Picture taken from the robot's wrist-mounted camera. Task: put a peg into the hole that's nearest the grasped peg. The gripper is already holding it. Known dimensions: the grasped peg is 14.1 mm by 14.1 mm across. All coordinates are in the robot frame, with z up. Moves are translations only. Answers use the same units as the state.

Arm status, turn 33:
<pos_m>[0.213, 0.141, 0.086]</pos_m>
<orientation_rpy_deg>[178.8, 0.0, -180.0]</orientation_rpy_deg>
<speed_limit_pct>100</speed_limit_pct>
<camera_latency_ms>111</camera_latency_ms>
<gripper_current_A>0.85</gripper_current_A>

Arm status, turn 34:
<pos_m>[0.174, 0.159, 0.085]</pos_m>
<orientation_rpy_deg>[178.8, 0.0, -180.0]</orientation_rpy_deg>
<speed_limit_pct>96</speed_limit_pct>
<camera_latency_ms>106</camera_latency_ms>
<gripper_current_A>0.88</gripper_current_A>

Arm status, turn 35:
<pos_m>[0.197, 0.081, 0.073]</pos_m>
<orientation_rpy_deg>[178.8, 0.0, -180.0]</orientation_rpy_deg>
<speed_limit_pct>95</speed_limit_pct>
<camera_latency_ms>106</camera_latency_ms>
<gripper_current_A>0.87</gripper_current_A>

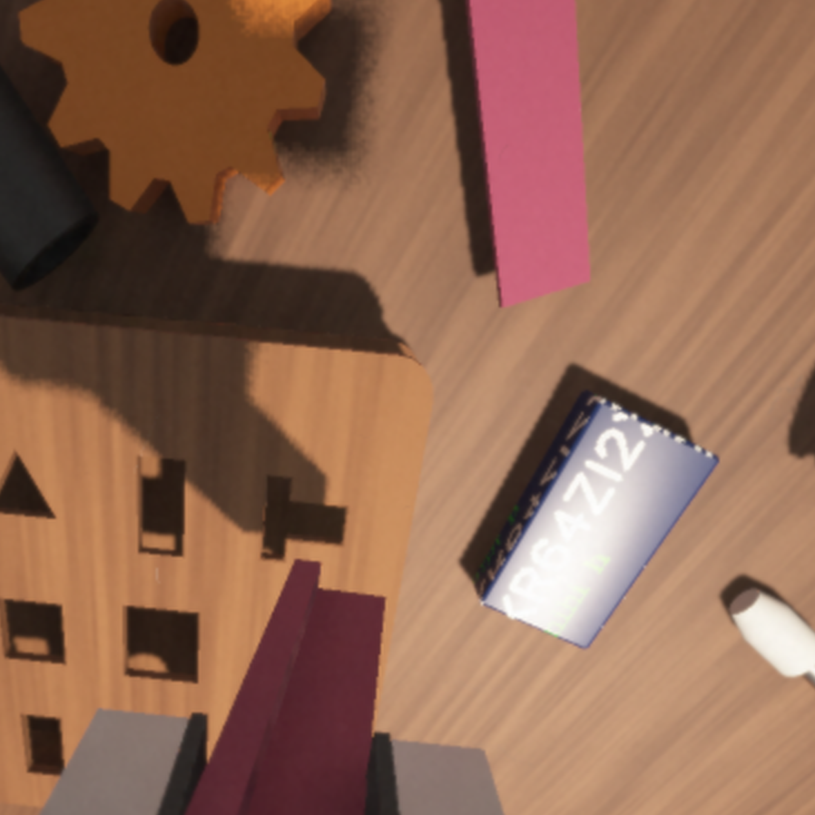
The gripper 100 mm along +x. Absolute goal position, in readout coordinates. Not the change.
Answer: [0.297, 0.081, 0.073]
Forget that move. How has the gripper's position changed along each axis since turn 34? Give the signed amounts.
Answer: [0.023, -0.078, -0.012]
